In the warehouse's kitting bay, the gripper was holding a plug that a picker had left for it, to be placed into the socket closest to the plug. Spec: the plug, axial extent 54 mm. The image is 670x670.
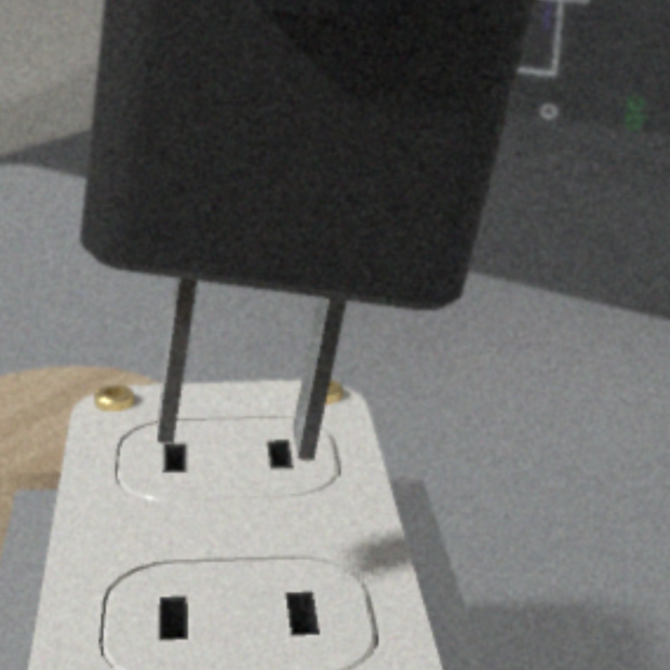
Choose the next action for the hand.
Tilt the plug's top 10° to the left, pivoting on its bottom. Then guide it straight in.
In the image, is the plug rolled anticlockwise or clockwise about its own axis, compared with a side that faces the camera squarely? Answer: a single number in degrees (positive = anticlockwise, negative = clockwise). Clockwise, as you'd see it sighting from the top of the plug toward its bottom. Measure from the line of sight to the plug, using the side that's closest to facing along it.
6
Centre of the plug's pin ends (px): (234, 438)
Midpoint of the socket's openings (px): (237, 615)
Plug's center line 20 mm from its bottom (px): (270, 229)
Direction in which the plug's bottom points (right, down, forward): [-0.15, 0.86, 0.48]
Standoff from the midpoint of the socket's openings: 19 mm
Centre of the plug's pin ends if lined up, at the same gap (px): (233, 438)
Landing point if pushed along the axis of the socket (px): (238, 615)
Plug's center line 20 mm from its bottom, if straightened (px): (229, 226)
